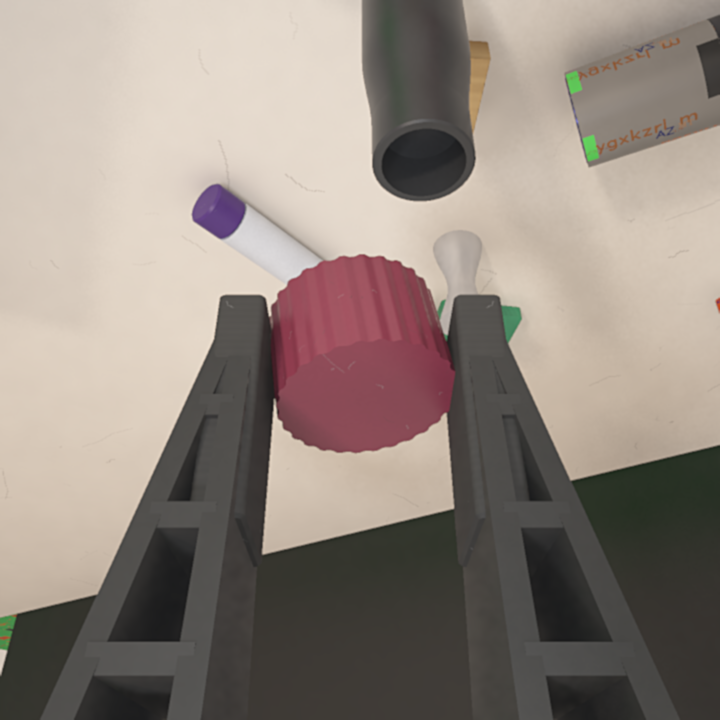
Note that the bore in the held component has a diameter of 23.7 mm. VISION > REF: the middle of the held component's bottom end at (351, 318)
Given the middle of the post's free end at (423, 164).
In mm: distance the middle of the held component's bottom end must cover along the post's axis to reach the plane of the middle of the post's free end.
45.7 mm
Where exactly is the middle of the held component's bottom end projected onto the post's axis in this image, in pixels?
(436, 335)
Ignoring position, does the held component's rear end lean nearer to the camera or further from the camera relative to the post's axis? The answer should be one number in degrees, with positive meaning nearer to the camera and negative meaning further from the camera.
6
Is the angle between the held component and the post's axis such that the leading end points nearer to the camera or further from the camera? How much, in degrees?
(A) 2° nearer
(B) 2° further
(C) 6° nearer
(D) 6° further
D
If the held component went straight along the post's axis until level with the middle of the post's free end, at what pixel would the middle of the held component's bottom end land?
(353, 145)
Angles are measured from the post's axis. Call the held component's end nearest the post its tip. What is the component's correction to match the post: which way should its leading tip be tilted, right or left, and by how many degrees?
Right, 9 degrees
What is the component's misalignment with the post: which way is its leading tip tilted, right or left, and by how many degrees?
Left, 9 degrees
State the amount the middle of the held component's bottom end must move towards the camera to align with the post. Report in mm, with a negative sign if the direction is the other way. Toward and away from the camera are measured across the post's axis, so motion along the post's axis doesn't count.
-5.9
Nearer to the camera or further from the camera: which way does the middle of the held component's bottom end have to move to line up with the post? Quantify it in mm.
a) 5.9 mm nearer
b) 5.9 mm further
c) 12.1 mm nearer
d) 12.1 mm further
b
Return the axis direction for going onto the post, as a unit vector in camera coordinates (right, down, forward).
[0.00, -0.82, 0.57]
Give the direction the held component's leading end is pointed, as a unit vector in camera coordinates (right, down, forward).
[-0.15, -0.75, 0.64]
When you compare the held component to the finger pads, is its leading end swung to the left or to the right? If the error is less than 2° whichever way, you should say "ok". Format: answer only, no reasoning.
Left
